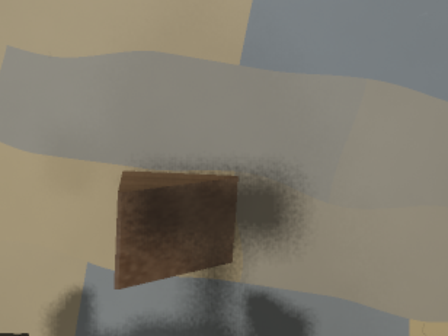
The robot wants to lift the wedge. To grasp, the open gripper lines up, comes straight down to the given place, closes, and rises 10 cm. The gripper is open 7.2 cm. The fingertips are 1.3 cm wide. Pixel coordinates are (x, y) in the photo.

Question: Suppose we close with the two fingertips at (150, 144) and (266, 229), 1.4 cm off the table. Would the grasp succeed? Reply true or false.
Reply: false
